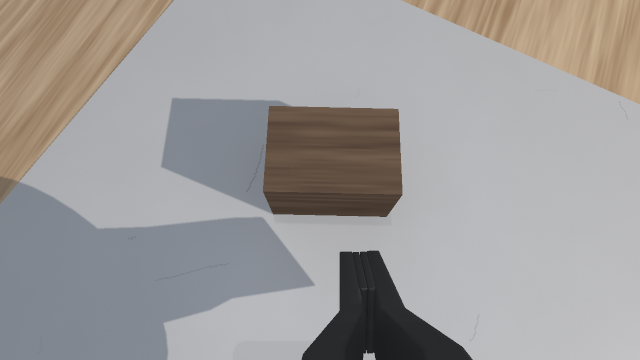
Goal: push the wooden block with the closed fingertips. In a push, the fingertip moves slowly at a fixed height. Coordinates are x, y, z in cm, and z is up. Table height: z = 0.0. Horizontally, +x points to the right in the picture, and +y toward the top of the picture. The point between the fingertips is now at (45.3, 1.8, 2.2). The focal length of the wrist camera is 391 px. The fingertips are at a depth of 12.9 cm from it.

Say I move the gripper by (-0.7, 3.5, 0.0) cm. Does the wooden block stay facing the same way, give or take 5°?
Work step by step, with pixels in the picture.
The push goes from (358, 281) to (336, 179).
In the picture, it goes mostly up.
The center of mass is at (331, 165). Projected to the push's height, it's at (332, 159).
The push's line passes through the center of mass.
Pushing up, through the center of mass, slides it with almost no turn.
Answer: Yes

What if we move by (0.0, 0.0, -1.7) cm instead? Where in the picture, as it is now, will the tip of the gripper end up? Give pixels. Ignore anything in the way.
(354, 284)

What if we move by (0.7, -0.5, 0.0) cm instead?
(379, 295)

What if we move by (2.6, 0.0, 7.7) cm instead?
(595, 240)

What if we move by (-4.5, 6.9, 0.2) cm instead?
(234, 93)

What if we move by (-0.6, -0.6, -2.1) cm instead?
(338, 302)
